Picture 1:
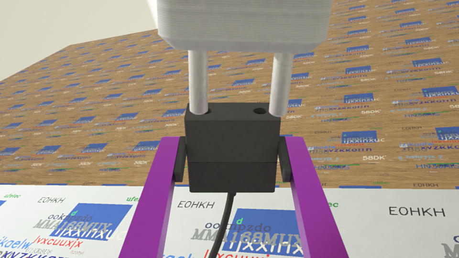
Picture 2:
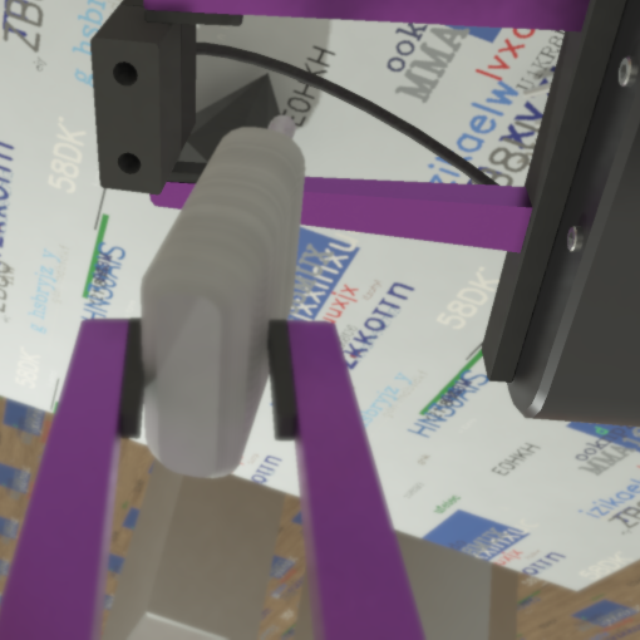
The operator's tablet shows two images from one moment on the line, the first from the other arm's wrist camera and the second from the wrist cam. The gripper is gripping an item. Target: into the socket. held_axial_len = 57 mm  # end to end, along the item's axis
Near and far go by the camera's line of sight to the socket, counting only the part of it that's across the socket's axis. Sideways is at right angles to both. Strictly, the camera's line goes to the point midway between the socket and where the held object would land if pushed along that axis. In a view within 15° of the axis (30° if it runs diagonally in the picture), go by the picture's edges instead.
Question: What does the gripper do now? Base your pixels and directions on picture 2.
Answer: Swing the item's back end 3 deg right, pivoting on its leading end. Shift the item 29 mm left and 13 mm to the far side. Then guide it straight in.
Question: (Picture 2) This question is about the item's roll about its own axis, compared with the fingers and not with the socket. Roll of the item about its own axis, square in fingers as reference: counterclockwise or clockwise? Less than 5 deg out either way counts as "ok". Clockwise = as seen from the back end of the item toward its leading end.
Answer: ok
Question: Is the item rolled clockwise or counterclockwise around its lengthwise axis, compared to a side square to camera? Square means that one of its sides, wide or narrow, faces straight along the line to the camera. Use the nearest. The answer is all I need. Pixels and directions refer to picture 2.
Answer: counterclockwise
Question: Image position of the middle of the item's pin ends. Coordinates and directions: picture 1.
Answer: [238, 112]
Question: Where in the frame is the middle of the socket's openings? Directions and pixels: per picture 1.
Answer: [232, 110]
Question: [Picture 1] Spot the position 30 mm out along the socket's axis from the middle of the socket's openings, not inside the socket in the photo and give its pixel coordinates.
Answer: [232, 22]
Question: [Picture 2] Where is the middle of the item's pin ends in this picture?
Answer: [279, 176]
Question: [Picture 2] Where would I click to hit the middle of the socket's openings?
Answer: [127, 120]
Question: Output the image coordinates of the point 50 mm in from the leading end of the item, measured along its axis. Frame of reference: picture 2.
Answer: [203, 355]
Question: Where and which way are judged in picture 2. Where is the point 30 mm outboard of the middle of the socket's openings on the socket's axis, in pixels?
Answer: [76, 200]
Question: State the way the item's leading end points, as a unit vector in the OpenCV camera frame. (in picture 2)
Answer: [0.28, -0.57, 0.77]
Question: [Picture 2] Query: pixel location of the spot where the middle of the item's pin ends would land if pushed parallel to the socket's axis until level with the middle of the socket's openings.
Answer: [293, 133]
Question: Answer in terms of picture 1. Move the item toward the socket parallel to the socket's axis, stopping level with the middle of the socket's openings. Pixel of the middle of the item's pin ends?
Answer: [237, 167]
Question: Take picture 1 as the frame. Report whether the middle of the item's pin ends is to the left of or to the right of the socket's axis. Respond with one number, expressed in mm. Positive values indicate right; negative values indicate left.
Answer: 2
